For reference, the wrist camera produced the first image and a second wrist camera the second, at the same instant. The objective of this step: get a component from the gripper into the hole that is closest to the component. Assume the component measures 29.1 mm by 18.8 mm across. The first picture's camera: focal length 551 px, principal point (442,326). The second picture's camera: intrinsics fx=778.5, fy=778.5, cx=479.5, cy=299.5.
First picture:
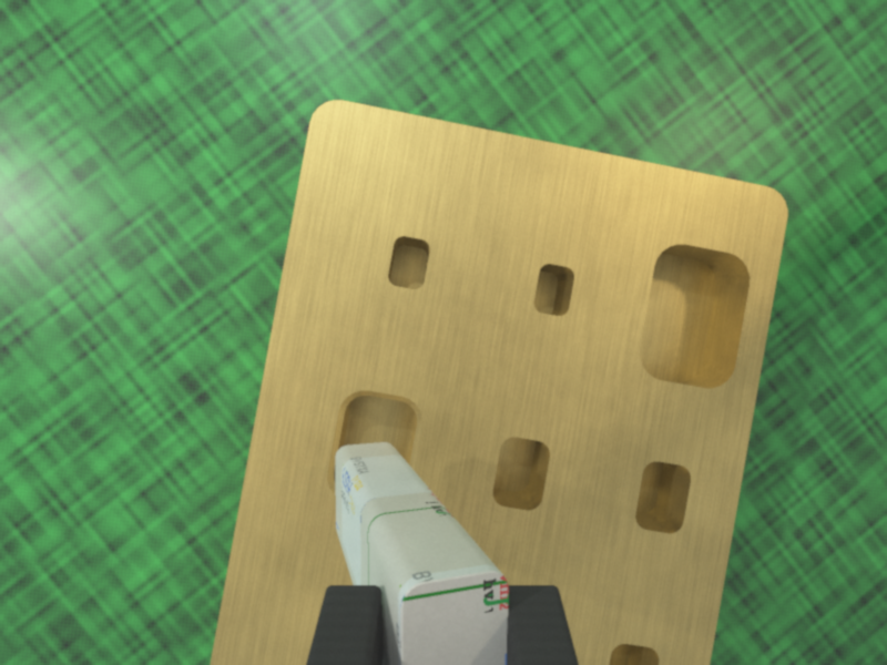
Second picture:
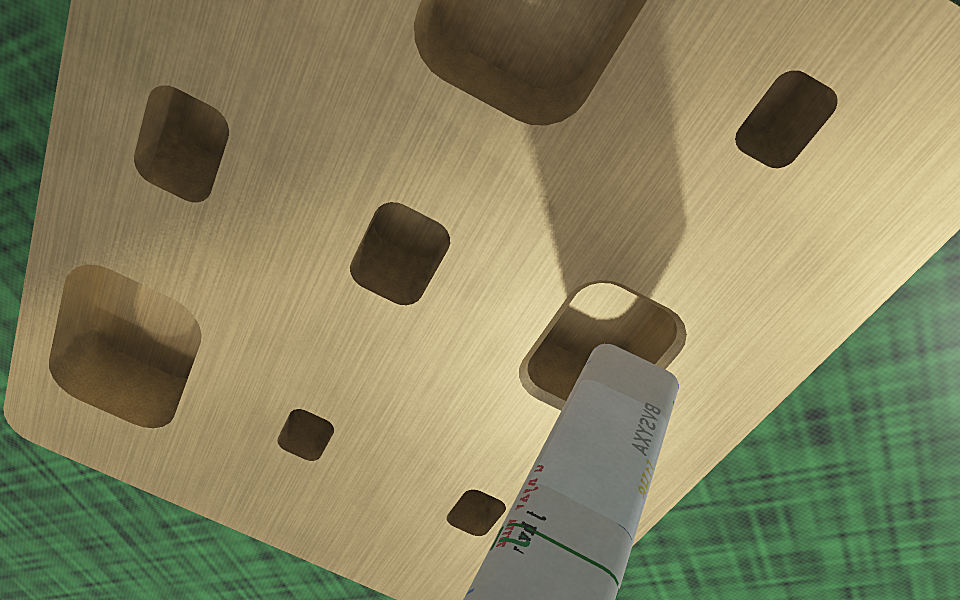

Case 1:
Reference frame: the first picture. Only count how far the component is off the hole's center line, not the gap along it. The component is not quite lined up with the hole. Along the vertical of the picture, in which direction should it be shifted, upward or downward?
Upward
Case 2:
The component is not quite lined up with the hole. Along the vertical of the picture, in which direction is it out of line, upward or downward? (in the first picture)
Downward
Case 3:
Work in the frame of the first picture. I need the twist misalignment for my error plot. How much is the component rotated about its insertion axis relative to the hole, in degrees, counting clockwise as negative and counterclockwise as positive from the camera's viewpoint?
10.8°
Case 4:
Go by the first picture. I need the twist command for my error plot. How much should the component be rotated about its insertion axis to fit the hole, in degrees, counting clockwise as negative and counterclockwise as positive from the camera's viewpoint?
-10.8°
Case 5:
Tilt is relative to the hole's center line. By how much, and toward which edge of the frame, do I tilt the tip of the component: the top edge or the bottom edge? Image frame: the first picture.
3.1° toward the bottom edge
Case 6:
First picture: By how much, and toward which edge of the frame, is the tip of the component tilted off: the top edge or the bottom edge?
3.1° toward the top edge
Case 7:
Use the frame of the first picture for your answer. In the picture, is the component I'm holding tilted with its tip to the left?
Yes
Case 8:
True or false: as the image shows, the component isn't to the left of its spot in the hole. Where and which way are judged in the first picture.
False
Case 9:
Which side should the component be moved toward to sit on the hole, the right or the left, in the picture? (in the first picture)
right
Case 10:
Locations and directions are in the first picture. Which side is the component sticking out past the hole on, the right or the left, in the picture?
left
